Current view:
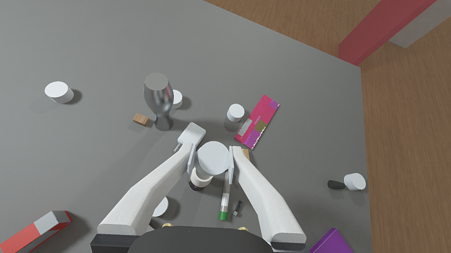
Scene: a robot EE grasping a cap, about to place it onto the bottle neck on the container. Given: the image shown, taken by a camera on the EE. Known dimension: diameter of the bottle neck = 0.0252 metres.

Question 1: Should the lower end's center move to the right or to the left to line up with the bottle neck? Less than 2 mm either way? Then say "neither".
neither
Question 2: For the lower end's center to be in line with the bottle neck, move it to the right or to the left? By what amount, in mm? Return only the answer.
0 mm
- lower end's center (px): (208, 160)
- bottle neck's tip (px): (204, 170)
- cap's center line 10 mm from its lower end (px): (211, 159)
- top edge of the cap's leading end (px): (209, 146)
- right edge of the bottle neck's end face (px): (214, 171)
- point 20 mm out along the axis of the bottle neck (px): (206, 167)
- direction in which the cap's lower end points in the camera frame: [-0.36, 0.33, 0.87]
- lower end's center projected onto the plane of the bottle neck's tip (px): (204, 168)
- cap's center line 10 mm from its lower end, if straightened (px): (210, 158)
